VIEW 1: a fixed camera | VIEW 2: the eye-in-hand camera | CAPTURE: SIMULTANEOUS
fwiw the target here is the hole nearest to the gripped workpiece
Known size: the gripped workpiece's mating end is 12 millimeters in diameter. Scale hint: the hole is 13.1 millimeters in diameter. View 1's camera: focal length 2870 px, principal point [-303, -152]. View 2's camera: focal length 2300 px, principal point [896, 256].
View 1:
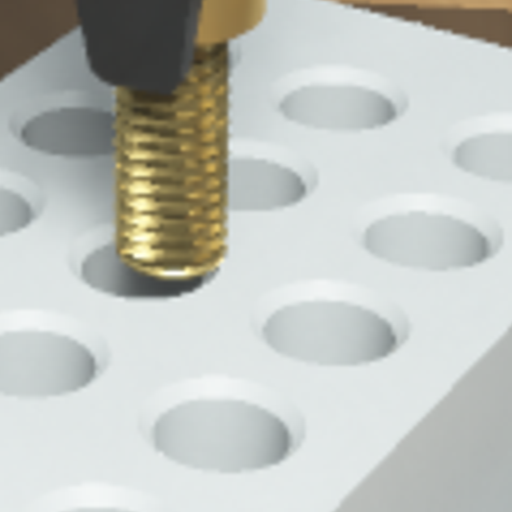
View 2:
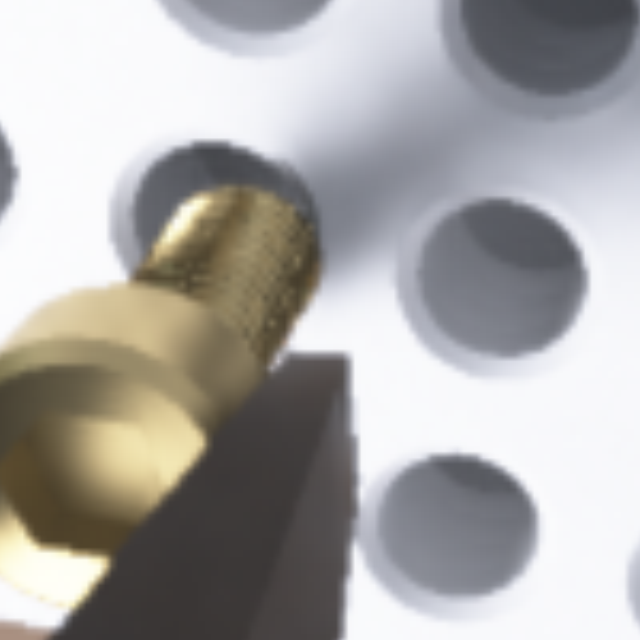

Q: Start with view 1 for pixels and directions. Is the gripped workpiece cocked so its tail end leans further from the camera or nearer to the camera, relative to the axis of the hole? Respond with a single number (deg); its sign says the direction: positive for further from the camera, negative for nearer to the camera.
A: 0.0
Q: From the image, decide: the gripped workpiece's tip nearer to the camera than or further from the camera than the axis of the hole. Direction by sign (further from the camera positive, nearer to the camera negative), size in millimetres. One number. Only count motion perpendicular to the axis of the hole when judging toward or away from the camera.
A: 1.5
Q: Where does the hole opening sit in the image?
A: [143, 259]
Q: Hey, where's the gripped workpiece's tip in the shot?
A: [170, 251]
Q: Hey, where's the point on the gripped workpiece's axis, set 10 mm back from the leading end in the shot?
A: [171, 168]
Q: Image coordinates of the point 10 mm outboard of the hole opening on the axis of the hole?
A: [143, 176]
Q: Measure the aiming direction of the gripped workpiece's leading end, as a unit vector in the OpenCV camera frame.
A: [0.05, 0.92, 0.39]
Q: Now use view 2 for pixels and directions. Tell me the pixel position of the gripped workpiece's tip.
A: [247, 257]
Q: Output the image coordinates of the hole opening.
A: [214, 229]
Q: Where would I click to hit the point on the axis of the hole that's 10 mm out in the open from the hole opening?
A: [177, 277]
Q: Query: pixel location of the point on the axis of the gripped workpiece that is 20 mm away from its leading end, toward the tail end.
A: [172, 362]
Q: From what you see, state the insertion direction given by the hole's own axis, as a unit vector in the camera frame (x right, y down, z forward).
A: [-0.01, -0.35, 0.94]
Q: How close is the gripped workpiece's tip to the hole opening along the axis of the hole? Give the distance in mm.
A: 0.1 mm
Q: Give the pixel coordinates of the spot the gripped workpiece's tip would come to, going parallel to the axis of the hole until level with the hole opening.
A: [248, 256]
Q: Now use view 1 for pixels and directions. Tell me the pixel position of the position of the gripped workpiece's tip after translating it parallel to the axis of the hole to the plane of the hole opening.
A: [170, 252]
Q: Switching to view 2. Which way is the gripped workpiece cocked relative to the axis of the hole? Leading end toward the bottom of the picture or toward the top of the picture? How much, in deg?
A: 0.0 degrees
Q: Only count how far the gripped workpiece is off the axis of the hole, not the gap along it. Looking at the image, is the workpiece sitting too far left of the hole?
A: No
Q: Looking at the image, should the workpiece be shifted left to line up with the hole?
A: Yes
